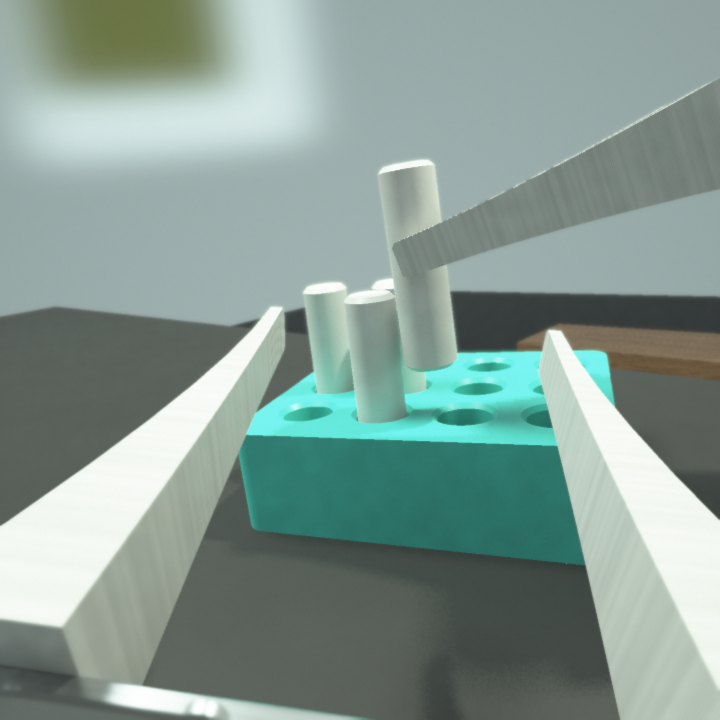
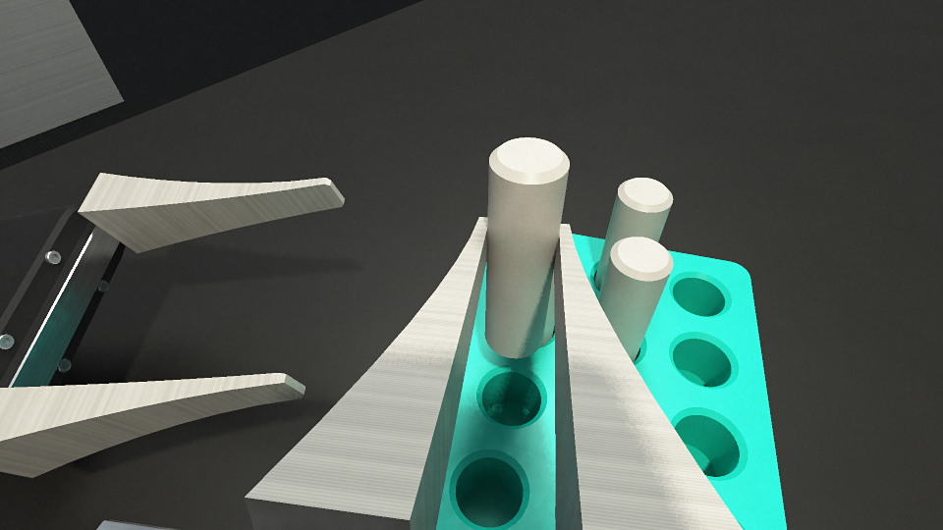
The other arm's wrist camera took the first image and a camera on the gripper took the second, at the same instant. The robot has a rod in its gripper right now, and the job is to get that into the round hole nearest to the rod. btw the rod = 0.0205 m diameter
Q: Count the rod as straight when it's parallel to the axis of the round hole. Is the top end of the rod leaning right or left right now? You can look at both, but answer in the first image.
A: Left

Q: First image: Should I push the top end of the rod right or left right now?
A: Right

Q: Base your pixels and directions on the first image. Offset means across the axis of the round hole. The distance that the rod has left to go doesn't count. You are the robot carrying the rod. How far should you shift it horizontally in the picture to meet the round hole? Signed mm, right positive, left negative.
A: +11.2 mm

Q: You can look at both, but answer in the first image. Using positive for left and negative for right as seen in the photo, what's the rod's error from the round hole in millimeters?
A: +11.2 mm

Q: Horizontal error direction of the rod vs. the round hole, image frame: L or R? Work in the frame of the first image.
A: L
